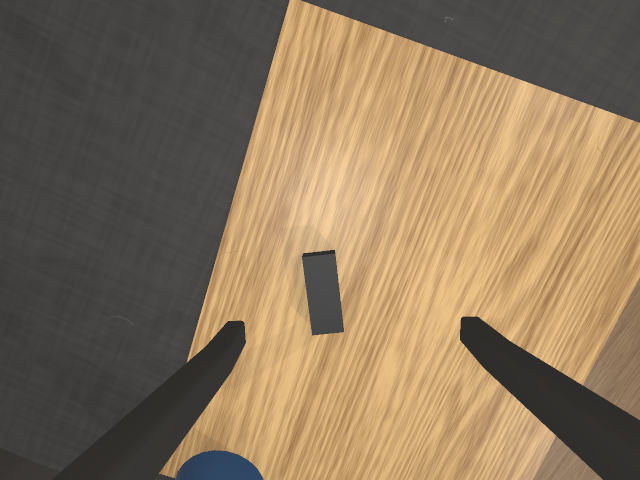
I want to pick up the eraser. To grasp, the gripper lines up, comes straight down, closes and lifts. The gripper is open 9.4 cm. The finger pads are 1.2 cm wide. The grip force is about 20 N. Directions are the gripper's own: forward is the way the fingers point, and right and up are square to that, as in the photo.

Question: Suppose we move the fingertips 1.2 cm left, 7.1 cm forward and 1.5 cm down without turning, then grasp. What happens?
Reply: It's held firmly, and lifts cleanly.
